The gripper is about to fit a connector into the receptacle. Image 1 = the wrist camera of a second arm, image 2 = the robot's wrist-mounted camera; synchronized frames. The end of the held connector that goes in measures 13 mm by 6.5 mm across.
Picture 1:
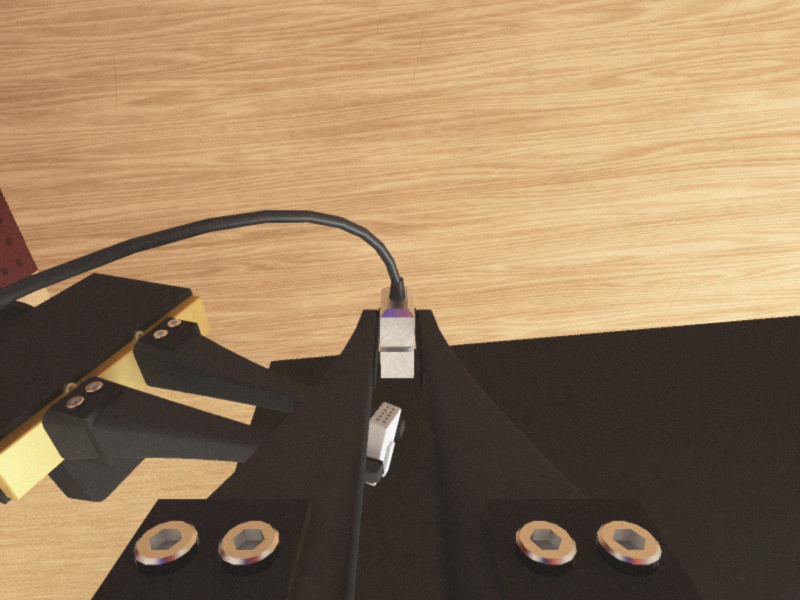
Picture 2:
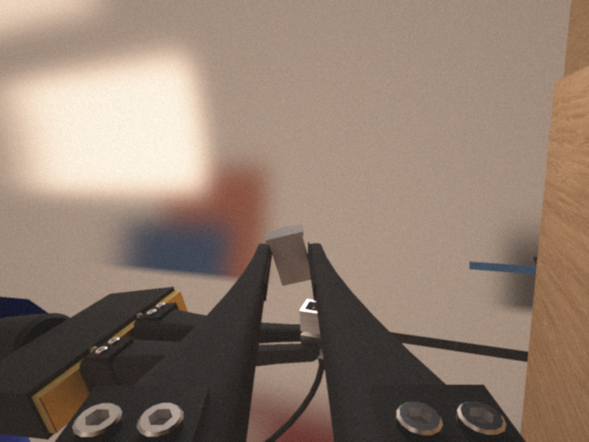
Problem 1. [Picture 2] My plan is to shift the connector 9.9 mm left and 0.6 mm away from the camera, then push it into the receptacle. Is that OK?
Not yet. That move goes the wrong way. Tilt the connector's tail end 11° right and 9° away from the camera, pivoting on its tip. Roll it 21° clockwise, as seen from its tail end. Shift the connector 9.9 mm right and 0.6 mm away from the camera. Then slide it straight in.
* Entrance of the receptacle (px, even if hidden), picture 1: x=397, y=361
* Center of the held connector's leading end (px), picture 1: x=385, y=414
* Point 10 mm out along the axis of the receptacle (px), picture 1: x=397, y=385
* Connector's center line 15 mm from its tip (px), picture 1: x=377, y=451
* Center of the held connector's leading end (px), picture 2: x=297, y=278
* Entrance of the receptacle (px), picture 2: x=321, y=307
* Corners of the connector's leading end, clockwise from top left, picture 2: x=282, y=277, x=312, y=270, x=313, y=279, x=282, y=286
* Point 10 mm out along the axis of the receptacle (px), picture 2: x=321, y=286
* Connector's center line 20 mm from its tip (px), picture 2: x=285, y=237
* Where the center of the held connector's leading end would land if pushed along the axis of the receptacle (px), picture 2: x=298, y=308
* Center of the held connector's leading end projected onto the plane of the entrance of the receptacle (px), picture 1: x=385, y=380
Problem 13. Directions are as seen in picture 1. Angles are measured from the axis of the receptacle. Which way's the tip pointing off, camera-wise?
Away from the camera.
